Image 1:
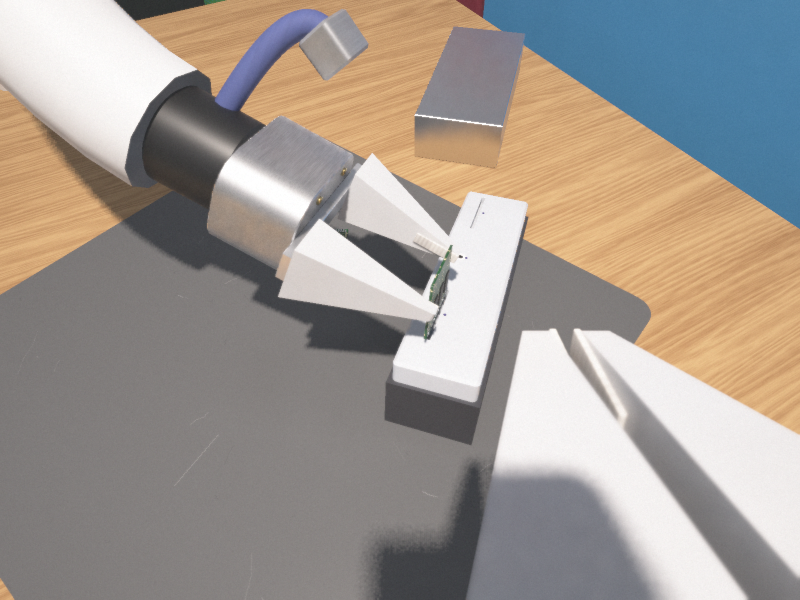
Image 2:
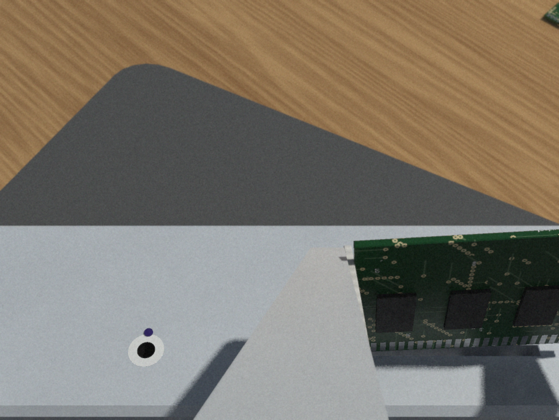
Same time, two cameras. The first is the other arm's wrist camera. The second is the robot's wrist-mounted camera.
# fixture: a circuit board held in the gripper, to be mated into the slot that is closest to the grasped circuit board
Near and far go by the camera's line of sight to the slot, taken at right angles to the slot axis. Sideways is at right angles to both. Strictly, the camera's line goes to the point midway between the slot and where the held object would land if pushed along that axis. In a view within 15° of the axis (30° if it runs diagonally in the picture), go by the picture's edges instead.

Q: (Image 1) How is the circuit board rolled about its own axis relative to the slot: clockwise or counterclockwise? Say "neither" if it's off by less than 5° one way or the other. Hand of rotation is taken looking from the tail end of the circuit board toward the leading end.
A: neither
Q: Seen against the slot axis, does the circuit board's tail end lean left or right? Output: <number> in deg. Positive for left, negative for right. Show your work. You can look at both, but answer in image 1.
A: Leading end at [434, 316]
30 mm back along its center line: [440, 276]
If it were straight, that would be at [439, 278]
The difference has a component of 1.2 px right
At about 1.71 px/mm, that's 1.2 / 1.71 = 0.7 mm
Its tail end leans asin(0.7 / 30) = 1° that way, so its leading end points left
Answer: -1
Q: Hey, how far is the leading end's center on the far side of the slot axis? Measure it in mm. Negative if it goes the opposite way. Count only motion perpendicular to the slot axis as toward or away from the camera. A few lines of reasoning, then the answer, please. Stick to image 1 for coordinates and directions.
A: Image 1: leading end at [434, 316], slot at [438, 313]
Image 2: leading end at [464, 344], slot at [429, 350]
Let g be the gap along the axis, d the offset away from image 1's camera, and s the offset to the right in image 1
s ≈ -1.7 mm
In image 1 it looks -2.0 mm out along the axis: 0.74 g + 0.68 d = -2.0
In image 2 it looks 4.0 mm out along the axis: 0.51 g - 0.51 d + 0.69 s = 4.0
Solving: g = 3.4 mm, d = -6.7 mm
Answer: -6.7
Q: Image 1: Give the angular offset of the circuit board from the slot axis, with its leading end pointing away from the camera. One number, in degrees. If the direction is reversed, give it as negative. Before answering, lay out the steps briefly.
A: If it were straight, the circuit board would be seen about 47° from end-on
It's seen about 52° from end-on
Its tail end leans 52 - 47 = 5° away from the camera, so its leading end points towards the camera
Answer: -5
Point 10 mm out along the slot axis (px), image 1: [439, 301]
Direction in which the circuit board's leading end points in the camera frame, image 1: [-0.07, 0.80, 0.60]
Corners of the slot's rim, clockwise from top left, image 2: [320, 344], [537, 344], [540, 355], [320, 355]
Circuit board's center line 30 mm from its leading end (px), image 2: [484, 264]
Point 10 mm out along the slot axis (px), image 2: [438, 327]
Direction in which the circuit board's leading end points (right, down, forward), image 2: [0.09, 0.65, 0.76]
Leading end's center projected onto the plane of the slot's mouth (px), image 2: [461, 352]
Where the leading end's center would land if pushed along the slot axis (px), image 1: [434, 320]
